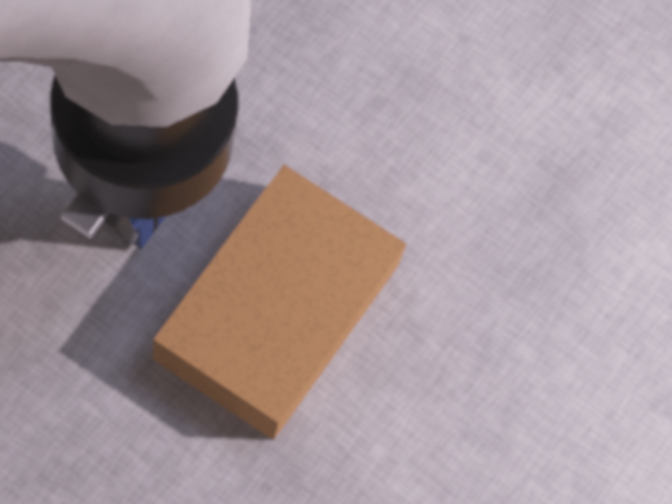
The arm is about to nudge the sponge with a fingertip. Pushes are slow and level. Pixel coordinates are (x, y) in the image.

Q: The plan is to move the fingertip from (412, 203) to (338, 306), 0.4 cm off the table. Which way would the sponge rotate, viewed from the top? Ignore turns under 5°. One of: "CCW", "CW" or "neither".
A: CW
